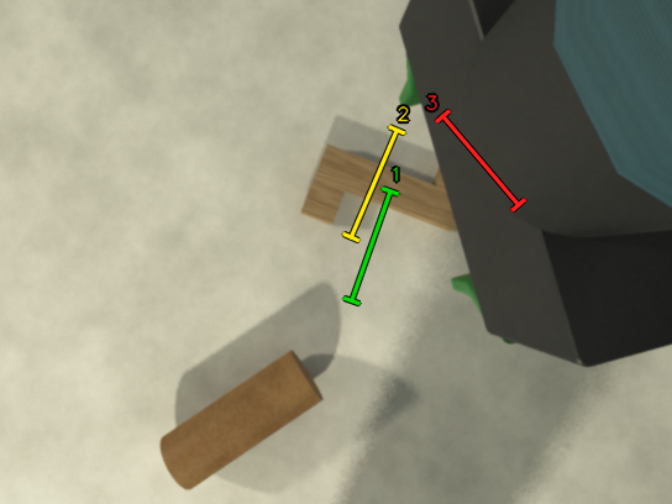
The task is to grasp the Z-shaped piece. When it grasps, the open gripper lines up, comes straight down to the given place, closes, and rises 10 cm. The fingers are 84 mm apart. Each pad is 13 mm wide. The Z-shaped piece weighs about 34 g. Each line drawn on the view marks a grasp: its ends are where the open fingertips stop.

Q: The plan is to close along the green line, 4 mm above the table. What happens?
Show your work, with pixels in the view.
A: Open fingertips: [351, 300] and [390, 191]
Way in: a finger hits the Z-shaped piece at [404, 185].
Answer: A finger hits the Z-shaped piece on the way in.
